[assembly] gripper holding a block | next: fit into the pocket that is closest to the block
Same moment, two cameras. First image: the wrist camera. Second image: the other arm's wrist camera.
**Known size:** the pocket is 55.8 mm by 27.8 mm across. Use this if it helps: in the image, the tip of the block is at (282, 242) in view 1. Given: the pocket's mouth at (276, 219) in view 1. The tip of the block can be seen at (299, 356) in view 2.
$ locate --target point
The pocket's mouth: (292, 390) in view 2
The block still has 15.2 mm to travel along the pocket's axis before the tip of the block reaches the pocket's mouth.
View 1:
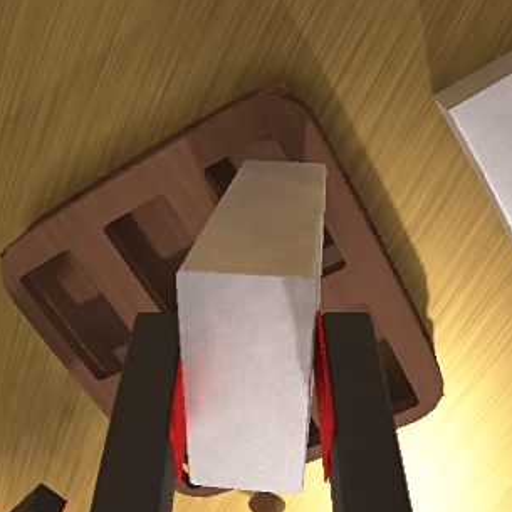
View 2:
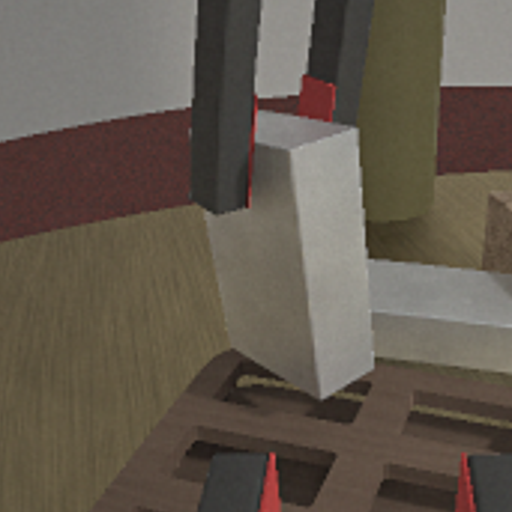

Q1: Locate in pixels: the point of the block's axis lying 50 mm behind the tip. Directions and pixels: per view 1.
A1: (265, 312)

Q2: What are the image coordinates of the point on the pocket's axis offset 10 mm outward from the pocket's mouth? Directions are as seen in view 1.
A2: (275, 230)

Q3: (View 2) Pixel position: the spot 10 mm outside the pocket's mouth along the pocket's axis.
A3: (291, 368)

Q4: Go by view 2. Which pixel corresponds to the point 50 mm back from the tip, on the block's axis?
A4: (282, 232)

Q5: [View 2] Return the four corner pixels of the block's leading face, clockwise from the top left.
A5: (229, 346), (281, 318), (376, 367), (320, 401)

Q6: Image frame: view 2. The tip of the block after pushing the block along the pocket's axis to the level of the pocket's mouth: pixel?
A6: (301, 389)

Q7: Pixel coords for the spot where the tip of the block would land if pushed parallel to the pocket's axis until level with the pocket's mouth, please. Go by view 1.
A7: (284, 224)

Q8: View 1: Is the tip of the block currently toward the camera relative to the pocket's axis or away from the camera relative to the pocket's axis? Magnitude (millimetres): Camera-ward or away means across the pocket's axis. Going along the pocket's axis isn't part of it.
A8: Away, 2 mm

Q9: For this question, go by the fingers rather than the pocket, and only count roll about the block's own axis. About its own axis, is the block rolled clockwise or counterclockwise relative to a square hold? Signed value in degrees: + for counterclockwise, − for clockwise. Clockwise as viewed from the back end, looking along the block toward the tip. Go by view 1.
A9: 0

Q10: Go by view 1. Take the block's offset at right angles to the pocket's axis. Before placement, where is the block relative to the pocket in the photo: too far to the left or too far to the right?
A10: It's too far to the right.

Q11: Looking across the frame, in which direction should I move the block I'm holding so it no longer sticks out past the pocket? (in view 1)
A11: To the left.

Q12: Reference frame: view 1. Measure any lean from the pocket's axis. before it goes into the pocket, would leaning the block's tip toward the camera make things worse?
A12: no

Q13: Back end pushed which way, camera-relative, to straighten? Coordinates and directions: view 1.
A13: Away from the camera.

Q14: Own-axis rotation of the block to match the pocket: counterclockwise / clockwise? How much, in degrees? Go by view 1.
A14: Counterclockwise, 30°

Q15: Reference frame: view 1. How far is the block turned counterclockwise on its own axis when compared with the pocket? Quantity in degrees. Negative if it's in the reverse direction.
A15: -30

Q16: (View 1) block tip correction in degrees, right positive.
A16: -3

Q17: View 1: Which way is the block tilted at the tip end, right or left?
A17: Right
